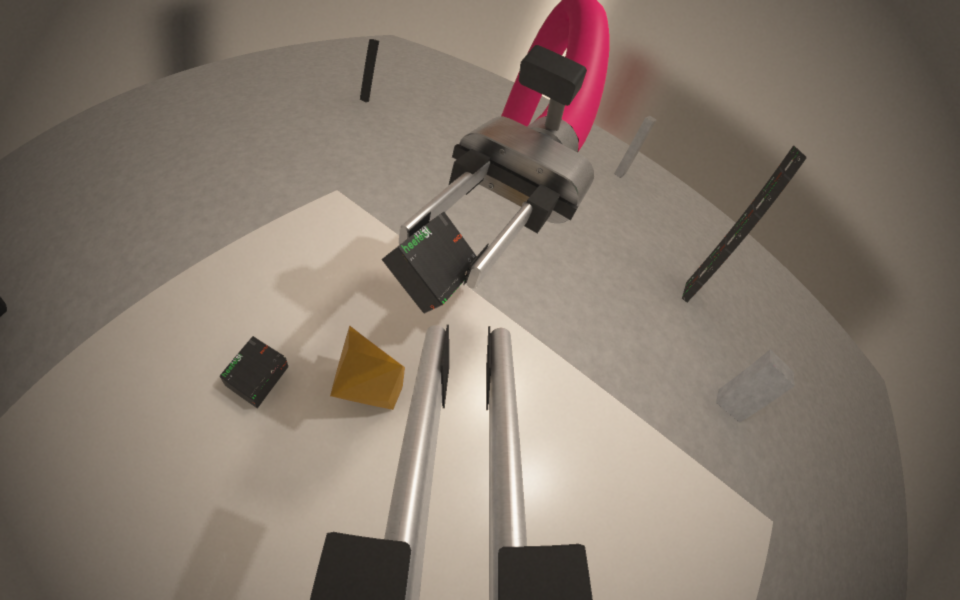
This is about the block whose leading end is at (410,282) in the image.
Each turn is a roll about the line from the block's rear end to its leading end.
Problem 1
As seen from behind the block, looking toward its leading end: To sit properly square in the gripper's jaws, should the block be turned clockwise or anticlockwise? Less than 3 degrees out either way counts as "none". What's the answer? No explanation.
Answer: Clockwise
